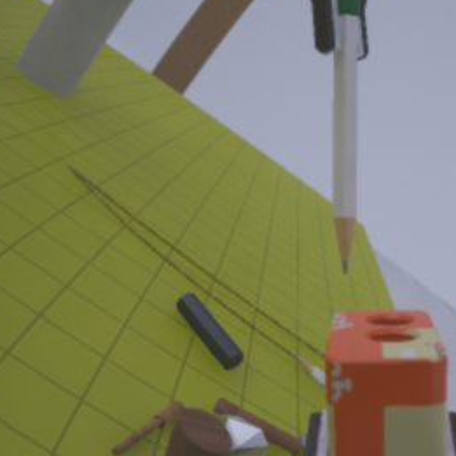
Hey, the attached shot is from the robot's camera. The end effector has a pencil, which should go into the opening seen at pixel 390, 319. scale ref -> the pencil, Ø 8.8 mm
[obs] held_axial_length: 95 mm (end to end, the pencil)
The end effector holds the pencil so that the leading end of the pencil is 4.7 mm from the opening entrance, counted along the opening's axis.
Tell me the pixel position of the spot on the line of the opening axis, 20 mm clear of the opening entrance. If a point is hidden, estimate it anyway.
x=389, y=241

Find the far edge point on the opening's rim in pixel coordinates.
x=389, y=314

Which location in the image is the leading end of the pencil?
x=345, y=274

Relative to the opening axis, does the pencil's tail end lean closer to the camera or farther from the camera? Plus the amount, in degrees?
farther, 4°

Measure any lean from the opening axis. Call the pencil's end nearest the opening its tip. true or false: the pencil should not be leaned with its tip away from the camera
false

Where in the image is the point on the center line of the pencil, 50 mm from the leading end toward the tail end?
x=345, y=121

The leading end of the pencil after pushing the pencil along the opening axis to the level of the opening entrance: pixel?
x=345, y=288

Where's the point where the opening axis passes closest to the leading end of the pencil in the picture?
x=390, y=301

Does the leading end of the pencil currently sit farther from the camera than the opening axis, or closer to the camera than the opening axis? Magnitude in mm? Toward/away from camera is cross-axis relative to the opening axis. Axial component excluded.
farther, 44.4 mm

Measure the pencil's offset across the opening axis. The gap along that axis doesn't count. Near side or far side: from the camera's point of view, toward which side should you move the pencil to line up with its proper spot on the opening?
Near side

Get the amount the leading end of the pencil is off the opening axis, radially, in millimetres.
46.2 mm
